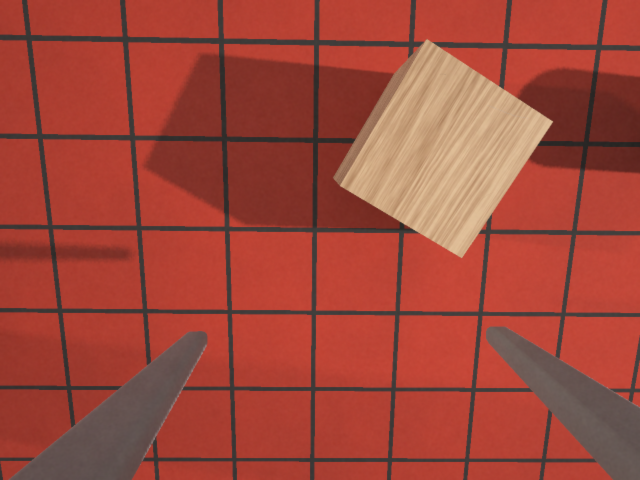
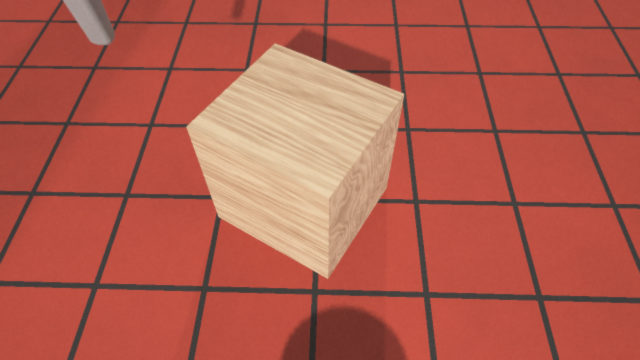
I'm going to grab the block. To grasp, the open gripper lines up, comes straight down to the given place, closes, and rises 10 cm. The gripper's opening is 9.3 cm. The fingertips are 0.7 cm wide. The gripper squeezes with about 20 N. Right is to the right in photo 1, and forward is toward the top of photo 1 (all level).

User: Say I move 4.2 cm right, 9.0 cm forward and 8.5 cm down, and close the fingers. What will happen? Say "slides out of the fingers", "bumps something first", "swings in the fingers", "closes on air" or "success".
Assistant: slides out of the fingers

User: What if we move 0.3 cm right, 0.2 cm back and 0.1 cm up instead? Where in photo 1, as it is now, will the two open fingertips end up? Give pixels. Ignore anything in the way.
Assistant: [216, 346] and [495, 341]

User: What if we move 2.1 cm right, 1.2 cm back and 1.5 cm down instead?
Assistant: [274, 352] and [521, 348]

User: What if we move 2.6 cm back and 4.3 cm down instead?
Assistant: [234, 352] and [443, 348]

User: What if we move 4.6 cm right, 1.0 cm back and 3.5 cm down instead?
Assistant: [339, 325] and [559, 321]

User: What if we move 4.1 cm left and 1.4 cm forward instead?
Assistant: [77, 299] and [363, 295]

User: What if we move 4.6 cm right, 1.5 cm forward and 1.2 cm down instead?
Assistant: [344, 283] and [605, 279]

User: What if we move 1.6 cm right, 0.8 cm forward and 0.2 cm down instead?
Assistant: [254, 314] and [531, 309]
